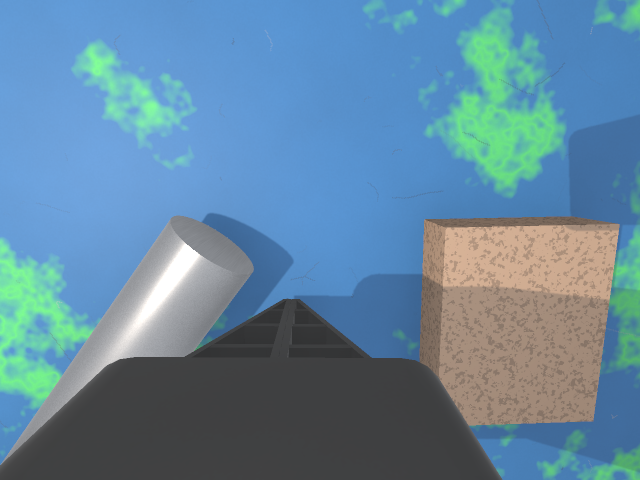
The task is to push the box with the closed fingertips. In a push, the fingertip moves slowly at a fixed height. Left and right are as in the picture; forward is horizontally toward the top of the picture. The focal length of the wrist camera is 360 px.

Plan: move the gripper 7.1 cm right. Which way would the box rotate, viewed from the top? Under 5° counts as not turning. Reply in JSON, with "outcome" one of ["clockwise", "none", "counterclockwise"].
{"outcome": "none"}

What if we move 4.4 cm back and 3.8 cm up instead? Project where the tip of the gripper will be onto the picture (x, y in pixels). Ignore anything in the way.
(287, 473)

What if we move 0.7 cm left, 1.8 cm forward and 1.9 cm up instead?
(270, 291)
